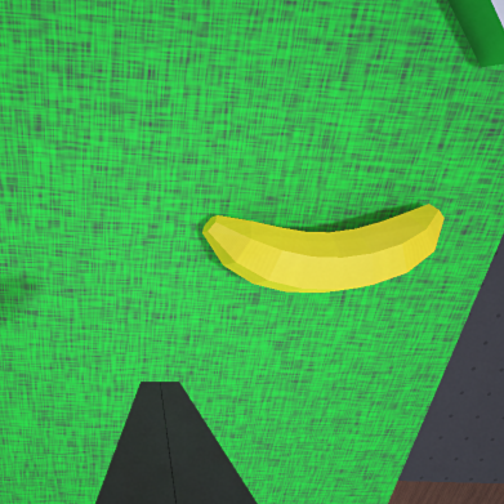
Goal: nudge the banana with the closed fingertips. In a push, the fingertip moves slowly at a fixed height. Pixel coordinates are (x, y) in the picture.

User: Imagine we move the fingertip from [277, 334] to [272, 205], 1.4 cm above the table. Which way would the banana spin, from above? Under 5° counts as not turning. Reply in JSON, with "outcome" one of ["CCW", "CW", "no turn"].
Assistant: {"outcome": "CW"}
